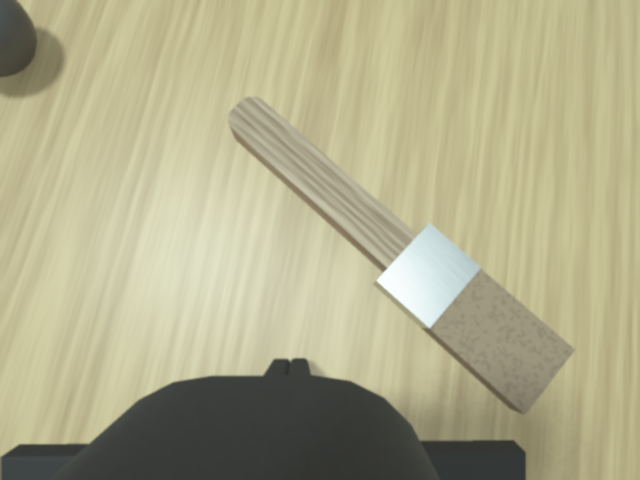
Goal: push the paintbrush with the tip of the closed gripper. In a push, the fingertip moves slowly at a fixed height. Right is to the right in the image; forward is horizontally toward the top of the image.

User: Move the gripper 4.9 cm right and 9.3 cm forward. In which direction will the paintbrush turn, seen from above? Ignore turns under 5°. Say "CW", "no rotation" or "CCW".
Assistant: CW

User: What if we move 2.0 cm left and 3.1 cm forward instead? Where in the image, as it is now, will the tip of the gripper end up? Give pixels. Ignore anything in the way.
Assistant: [241, 288]
